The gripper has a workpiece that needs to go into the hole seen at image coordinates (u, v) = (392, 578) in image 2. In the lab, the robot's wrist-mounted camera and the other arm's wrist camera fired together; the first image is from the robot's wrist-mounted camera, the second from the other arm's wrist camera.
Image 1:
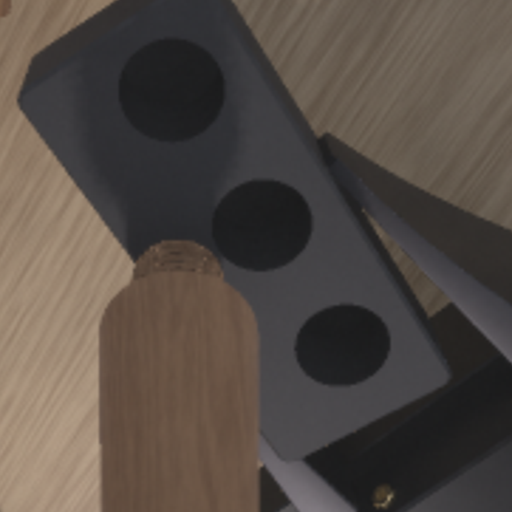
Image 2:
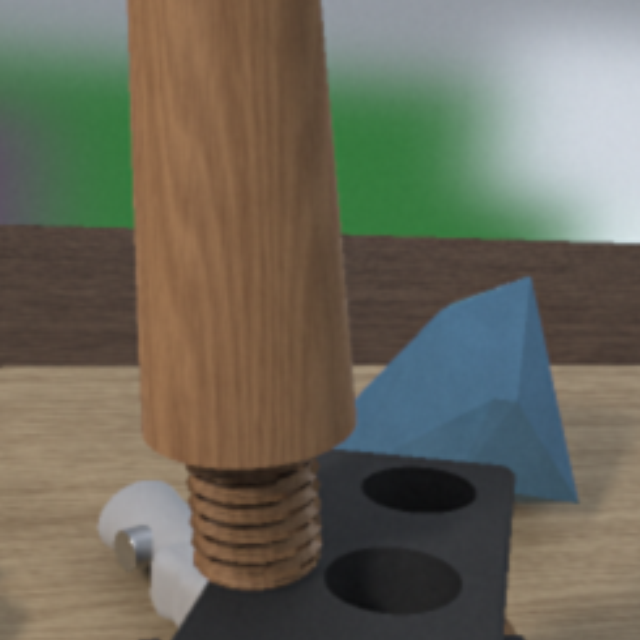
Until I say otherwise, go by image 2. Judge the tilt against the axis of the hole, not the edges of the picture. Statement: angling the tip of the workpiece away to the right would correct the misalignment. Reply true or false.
false
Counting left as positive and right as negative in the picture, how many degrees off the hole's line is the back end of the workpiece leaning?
3°
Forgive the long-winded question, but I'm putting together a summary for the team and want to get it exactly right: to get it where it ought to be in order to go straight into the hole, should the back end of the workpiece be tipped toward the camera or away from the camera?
Away
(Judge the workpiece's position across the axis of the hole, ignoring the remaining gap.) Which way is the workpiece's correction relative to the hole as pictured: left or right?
Right
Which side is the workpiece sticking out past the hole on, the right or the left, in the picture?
left
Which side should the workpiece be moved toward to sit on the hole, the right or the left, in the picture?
right
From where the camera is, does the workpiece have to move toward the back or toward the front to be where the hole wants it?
front
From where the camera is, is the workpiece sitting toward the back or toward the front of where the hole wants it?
back
